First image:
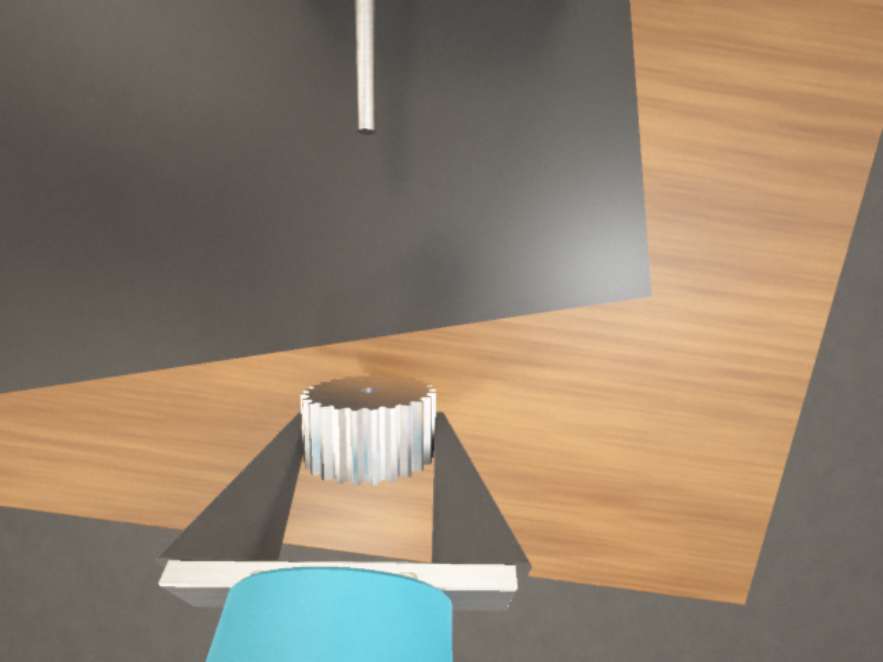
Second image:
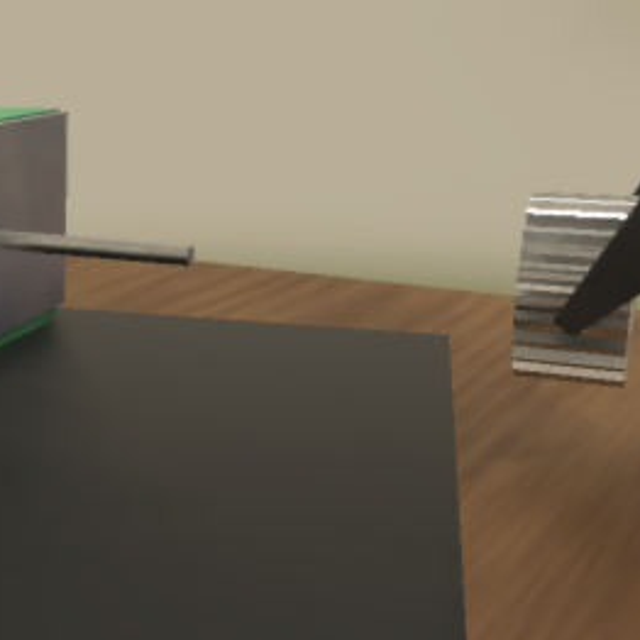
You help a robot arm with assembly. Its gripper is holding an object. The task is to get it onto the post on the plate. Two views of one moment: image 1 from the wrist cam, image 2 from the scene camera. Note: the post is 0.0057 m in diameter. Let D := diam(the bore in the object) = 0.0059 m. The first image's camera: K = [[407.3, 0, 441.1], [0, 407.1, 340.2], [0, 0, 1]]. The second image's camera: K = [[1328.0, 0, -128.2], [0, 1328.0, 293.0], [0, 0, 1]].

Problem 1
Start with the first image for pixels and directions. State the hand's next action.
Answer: It's lined up and straight, so slide it straight on.
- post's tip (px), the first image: (366, 131)
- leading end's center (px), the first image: (370, 390)
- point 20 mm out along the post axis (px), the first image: (367, 198)
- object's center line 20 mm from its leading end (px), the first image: (371, 445)
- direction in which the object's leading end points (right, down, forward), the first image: [0.01, -0.99, -0.15]
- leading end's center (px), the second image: (525, 283)
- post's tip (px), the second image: (190, 255)
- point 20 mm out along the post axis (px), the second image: (263, 261)
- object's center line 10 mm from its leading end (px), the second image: (571, 287)
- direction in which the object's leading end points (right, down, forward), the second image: [-0.85, -0.09, 0.51]
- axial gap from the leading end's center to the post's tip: 83 mm
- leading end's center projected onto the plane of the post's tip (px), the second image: (190, 255)
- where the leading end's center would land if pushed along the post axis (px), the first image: (366, 131)
